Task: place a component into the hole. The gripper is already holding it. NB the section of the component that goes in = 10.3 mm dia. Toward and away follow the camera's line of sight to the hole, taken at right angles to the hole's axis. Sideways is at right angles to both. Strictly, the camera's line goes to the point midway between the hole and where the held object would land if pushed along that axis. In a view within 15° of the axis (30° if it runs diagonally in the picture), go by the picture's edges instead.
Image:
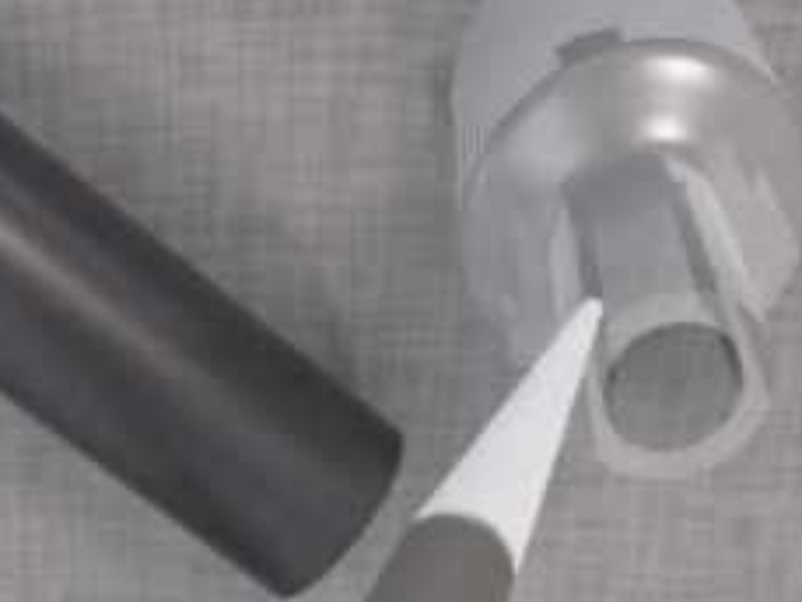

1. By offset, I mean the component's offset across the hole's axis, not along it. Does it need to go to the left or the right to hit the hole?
right

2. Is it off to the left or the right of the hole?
left

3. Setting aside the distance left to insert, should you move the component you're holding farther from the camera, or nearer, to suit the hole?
Farther

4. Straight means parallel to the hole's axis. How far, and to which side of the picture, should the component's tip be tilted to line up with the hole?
21° to the left

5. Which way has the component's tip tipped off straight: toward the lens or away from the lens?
Toward the lens, by 4°.

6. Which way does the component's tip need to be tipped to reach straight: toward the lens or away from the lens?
Away from the lens, by 4°.
